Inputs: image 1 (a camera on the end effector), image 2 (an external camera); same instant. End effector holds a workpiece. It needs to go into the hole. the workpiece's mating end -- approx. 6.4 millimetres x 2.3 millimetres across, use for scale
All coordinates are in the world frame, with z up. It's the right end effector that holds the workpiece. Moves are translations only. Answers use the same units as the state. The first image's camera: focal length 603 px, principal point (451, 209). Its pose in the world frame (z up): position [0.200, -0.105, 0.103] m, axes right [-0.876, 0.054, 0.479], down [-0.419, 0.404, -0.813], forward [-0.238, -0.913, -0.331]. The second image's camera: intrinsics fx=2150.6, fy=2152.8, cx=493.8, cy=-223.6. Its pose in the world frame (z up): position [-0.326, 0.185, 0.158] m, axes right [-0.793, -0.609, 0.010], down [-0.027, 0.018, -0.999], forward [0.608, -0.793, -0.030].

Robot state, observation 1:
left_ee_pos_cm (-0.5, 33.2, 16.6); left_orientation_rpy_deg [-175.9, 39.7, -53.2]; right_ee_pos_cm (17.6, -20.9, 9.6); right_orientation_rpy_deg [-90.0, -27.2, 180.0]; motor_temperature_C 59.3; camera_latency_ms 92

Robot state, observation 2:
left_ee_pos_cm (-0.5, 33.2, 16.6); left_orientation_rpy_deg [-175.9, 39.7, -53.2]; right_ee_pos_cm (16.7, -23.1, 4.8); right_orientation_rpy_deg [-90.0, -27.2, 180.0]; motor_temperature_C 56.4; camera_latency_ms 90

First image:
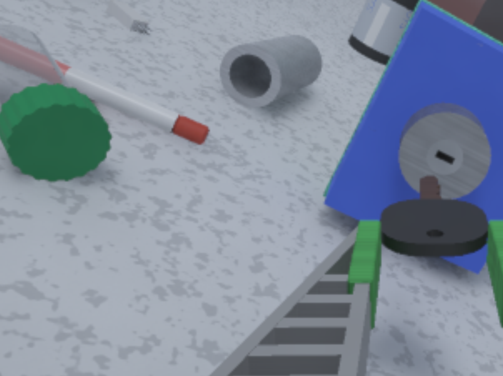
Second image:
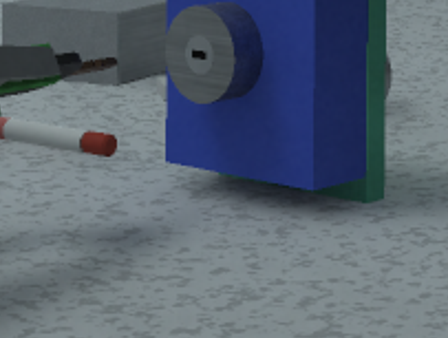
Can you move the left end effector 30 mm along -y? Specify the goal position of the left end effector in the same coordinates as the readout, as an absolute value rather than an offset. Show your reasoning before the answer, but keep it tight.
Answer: Now at (-0.5, 33.2, 16.6)
Move by (0.0, -3.0, 0.0)
x: -0.5 + 0.0 = -0.5
y: 33.2 - 3.0 = 30.2
z: 16.6 + 0.0 = 16.6
Answer: (-0.5, 30.2, 16.6)
